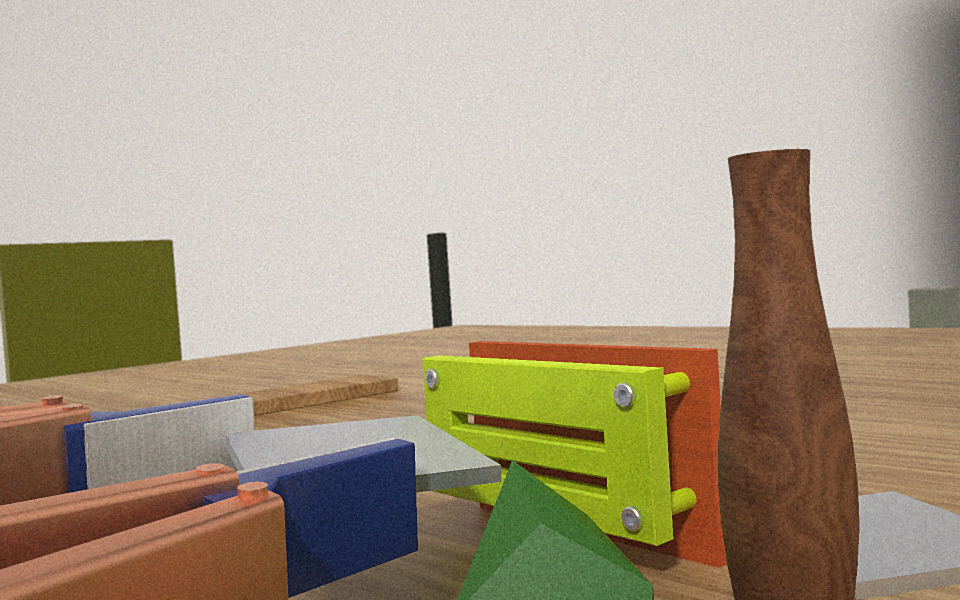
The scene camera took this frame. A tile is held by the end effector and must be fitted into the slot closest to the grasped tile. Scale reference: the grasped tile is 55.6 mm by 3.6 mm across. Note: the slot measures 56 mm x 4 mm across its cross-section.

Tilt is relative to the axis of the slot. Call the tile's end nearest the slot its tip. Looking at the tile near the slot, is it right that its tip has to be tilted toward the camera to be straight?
No
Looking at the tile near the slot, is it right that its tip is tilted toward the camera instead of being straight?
Yes
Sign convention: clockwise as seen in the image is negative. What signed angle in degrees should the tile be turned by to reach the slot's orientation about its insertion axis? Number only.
4
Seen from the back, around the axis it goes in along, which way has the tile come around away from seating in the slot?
Clockwise
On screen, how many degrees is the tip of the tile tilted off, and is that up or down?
7°, down
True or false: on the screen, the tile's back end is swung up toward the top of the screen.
True
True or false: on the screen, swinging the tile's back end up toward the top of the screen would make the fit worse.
True
